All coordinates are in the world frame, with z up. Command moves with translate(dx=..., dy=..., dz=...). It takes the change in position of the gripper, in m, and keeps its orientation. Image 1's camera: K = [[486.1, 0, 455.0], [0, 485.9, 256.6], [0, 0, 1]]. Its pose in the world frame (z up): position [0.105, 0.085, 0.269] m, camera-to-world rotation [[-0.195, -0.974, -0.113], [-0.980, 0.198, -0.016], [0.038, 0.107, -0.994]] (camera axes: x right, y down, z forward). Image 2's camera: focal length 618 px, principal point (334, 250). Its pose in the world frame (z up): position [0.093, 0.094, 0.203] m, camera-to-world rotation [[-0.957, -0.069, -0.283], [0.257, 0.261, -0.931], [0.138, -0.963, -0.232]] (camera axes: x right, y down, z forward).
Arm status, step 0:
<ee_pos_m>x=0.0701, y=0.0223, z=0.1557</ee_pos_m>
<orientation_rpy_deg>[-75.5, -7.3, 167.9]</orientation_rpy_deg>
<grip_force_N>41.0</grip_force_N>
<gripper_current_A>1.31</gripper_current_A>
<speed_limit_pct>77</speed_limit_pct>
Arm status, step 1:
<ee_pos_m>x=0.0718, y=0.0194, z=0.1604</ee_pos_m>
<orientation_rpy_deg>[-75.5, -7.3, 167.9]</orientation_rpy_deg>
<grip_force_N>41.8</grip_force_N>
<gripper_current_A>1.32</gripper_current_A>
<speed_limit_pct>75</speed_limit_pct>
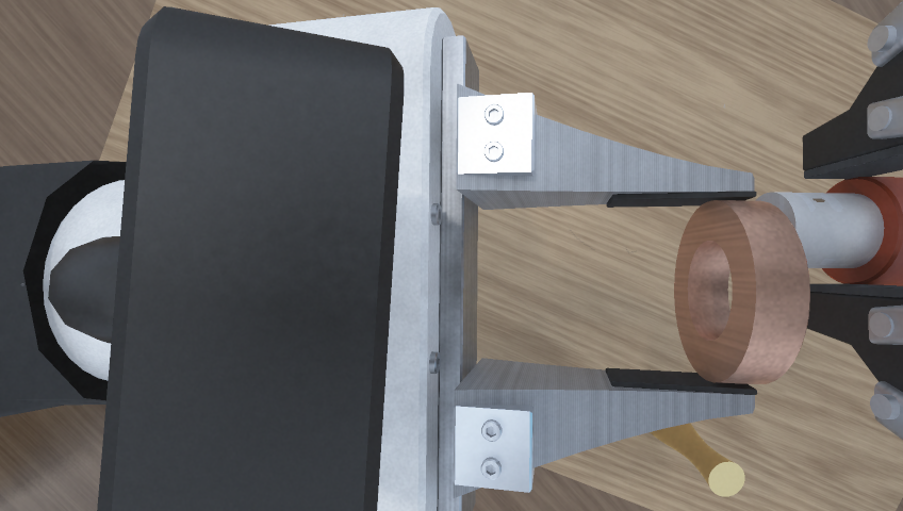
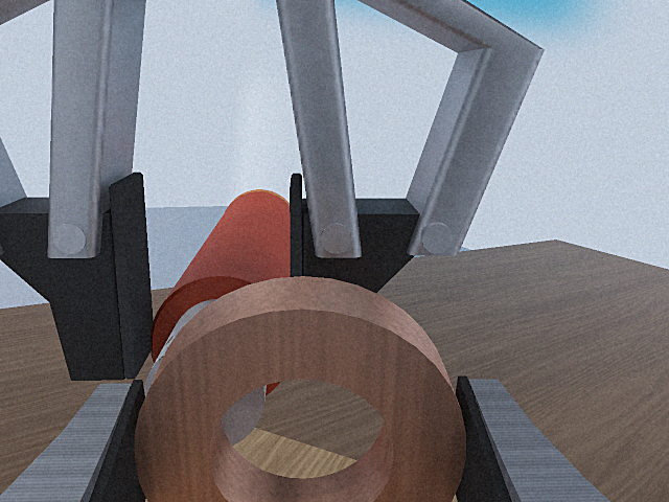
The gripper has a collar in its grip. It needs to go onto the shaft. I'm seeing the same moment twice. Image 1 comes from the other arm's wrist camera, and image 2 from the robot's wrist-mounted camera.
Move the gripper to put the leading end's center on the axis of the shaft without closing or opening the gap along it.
translate(dx=0.0139, dy=-0.0030, dz=-0.0012)
